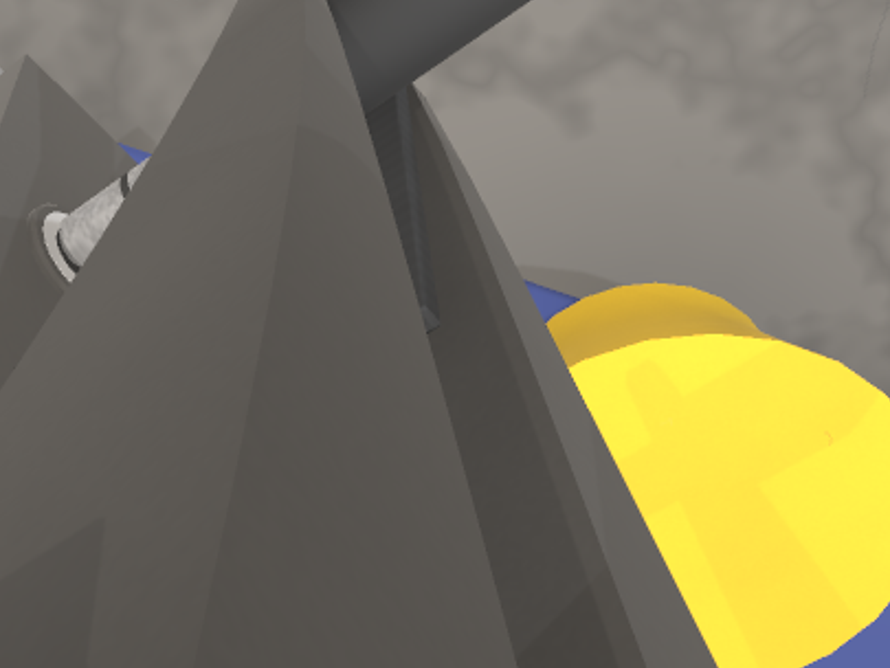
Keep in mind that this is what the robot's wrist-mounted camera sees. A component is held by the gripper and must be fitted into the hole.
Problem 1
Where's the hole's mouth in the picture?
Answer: (79, 255)
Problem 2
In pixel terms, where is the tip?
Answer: (74, 248)
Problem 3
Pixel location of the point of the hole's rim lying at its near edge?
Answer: (66, 265)
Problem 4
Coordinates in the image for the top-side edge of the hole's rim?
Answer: (59, 228)
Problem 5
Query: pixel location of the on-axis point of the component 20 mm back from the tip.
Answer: (225, 141)
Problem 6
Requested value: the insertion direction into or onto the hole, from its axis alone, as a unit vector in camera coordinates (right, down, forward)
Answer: [-0.75, 0.58, 0.31]
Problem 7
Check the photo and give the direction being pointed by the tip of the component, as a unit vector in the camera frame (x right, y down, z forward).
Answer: [-0.77, 0.56, 0.31]
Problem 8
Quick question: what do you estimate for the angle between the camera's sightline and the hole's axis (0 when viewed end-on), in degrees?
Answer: 63
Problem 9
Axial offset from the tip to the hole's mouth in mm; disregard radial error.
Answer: 0.2 mm
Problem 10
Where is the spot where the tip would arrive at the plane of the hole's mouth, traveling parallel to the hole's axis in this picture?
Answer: (73, 250)
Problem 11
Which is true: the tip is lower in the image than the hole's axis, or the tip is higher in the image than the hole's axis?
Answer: Higher
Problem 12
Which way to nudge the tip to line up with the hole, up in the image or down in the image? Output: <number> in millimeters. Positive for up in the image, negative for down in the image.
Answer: -0.8
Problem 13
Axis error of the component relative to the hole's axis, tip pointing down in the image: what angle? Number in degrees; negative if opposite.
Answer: -1
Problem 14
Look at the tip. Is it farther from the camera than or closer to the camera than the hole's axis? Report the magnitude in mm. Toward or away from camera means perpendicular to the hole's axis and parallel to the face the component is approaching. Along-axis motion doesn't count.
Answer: 0.4 mm closer
